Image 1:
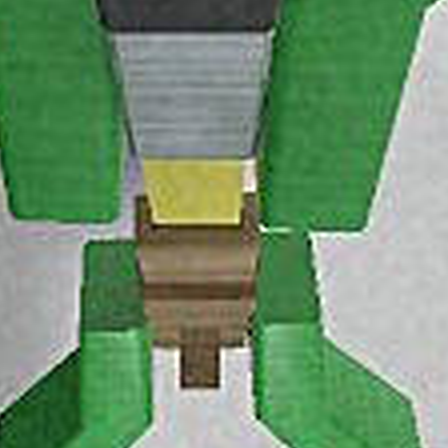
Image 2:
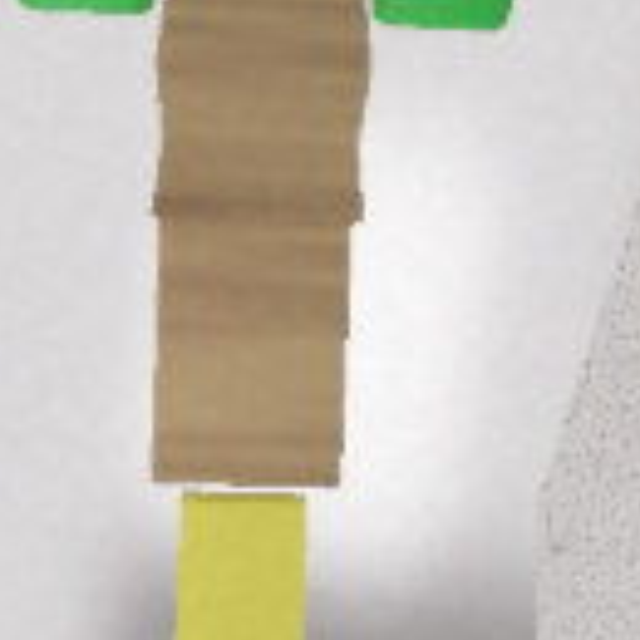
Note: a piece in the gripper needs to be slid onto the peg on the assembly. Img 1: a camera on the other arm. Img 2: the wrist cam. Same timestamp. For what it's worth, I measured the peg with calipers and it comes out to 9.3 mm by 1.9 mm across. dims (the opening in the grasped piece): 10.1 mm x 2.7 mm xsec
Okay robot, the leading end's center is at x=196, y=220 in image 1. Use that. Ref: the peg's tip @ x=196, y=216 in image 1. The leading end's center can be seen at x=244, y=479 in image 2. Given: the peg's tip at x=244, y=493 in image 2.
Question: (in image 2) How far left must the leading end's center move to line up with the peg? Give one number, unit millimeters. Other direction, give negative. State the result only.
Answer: 0.0
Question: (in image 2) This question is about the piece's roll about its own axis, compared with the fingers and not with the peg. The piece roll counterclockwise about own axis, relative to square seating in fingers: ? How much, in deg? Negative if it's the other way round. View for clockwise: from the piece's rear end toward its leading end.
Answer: +2
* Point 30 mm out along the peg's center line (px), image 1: x=198, y=271
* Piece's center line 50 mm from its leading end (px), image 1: x=199, y=300
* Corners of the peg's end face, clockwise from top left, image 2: x=181, y=489, x=305, y=492, x=307, y=497, x=181, y=493
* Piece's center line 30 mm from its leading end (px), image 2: x=260, y=66
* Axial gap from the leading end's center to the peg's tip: 1.0 mm
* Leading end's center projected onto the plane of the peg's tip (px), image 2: x=244, y=493
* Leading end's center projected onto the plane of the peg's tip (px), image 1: x=196, y=218
